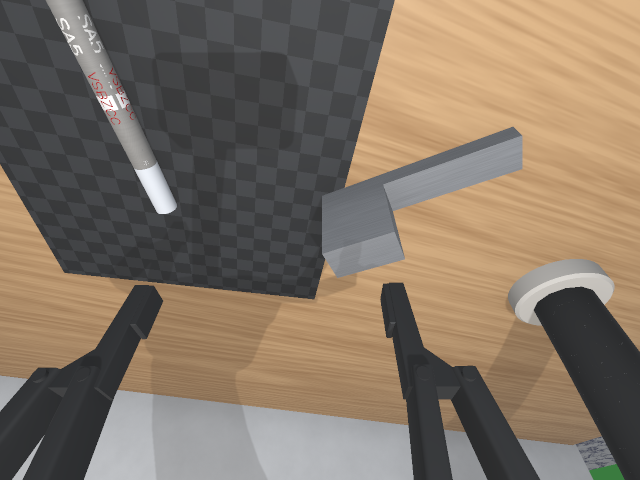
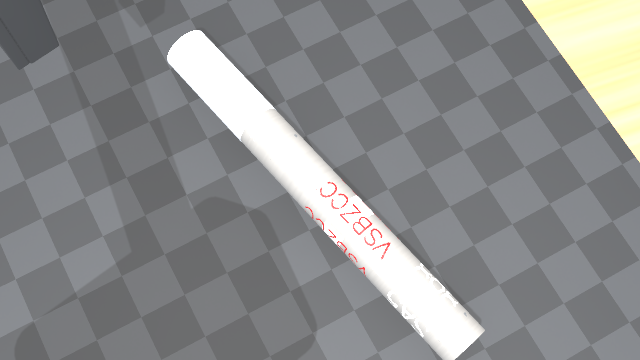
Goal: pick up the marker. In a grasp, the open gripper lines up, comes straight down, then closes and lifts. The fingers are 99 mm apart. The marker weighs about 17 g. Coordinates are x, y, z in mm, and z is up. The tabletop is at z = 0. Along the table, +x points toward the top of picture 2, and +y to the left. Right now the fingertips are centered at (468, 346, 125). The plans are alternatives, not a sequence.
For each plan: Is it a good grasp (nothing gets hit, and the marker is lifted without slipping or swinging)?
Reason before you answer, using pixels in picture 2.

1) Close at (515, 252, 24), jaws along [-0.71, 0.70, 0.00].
Open fingertips: (185, 279) and (408, 69)
Their height above the table: 24 mm
Way in: clear.
Between the pads: nothing. They close 8 mm short of it.
Answer: No.

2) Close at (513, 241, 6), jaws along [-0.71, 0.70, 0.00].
Open fingertips: (227, 299) and (433, 99)
Their height above the table: 6 mm
Way in: clear.
The fingers overlap it by 10 mm from their tips.
Width at the pads: 15 mm
Once gripped, the pads press on it head-on.
Weight: about 17 g
Center of mass: (316, 187), 6 mm horizontally from the middle of where it's gripped
The pads can hold that.
Answer: Yes.
